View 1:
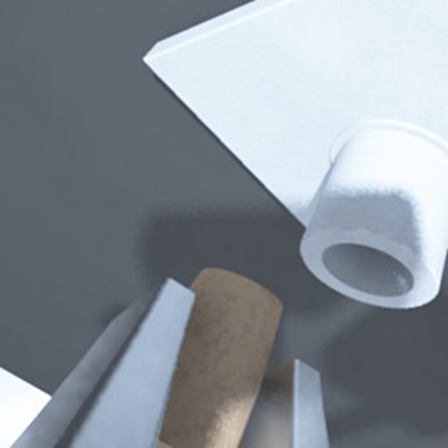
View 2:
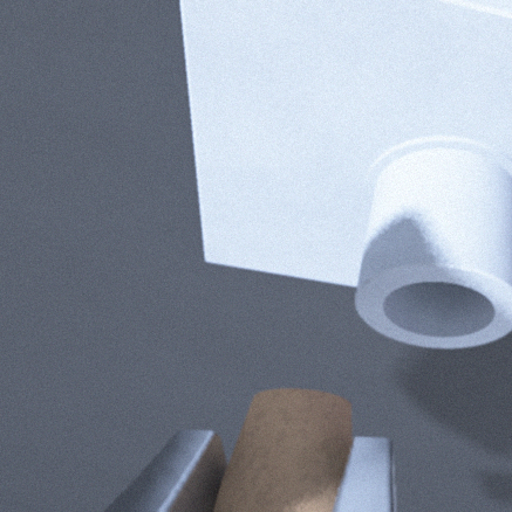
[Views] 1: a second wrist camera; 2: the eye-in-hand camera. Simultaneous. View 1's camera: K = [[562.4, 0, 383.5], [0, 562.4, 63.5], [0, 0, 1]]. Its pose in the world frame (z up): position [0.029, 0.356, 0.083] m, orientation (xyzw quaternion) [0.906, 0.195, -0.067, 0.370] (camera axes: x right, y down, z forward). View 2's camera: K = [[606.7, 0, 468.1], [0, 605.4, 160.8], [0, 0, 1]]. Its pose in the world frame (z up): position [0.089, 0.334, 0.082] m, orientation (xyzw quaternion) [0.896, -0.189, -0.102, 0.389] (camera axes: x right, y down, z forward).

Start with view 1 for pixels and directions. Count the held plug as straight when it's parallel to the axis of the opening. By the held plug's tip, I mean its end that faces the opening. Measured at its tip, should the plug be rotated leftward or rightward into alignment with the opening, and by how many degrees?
Leftward, 2°
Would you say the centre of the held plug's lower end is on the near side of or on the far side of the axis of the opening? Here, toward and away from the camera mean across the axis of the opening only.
Near side
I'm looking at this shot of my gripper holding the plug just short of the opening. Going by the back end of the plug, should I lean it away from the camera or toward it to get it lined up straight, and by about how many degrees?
Toward the camera, 6°
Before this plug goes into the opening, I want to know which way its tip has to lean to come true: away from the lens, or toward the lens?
Away from the lens
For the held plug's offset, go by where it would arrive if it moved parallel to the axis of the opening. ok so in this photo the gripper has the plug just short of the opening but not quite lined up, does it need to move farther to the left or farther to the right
farther to the right
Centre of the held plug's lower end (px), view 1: (241, 290)
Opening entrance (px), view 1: (367, 271)
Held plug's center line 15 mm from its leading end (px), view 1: (194, 386)
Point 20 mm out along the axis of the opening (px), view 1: (333, 379)
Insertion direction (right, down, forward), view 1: [0.26, -0.64, 0.72]
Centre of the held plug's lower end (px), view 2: (302, 402)
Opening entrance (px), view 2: (438, 311)
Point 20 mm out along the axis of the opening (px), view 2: (429, 436)
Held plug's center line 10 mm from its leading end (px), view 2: (290, 474)
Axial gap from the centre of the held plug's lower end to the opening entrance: 14 mm
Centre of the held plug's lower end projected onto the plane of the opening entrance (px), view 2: (321, 318)
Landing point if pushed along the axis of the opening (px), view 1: (276, 218)
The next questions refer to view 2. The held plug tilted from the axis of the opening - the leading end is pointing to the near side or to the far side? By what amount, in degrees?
6° to the near side
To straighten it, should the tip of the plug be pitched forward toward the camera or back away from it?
The tip should be pitched back away from the camera.
